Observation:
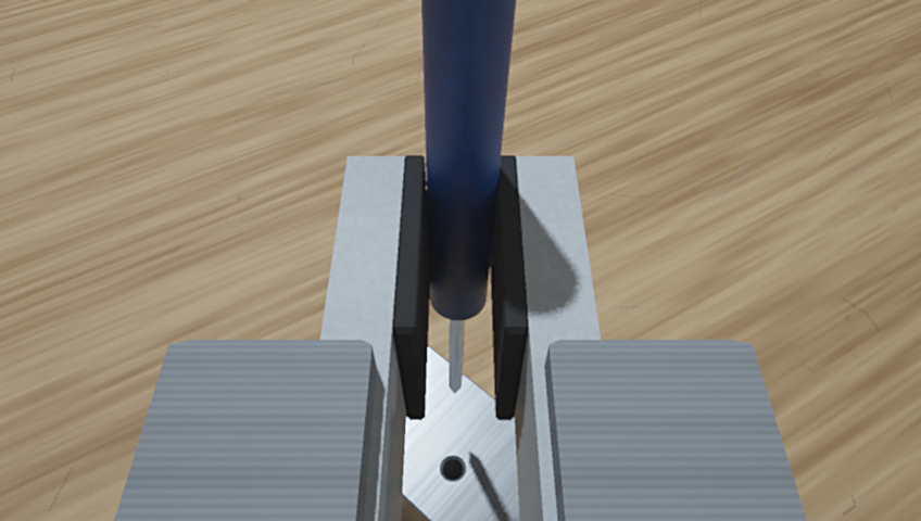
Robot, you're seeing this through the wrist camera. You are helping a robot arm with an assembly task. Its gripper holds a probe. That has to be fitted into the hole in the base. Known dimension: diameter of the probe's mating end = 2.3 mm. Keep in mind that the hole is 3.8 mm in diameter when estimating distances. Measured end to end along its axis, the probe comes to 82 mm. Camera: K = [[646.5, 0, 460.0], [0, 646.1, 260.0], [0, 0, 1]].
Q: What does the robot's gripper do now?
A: Move the probe 0.6 mm left and 9.0 mm to the near side. Then guide it straight in.
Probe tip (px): (454, 393)
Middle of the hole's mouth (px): (452, 468)
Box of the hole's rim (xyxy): [442, 457, 463, 479]
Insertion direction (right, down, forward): [0.00, 0.60, 0.80]
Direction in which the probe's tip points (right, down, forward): [-0.02, 0.59, 0.80]
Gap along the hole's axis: 11.8 mm
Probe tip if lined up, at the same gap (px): (452, 444)
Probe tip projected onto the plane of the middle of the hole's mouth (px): (455, 420)
